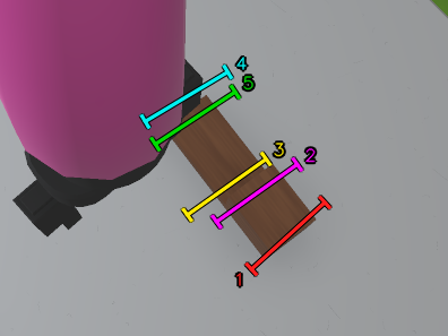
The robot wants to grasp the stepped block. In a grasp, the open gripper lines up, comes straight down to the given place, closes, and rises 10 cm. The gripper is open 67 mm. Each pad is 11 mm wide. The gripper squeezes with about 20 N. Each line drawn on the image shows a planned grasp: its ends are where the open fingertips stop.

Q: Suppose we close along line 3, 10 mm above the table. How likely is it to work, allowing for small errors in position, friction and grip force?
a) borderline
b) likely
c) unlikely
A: b
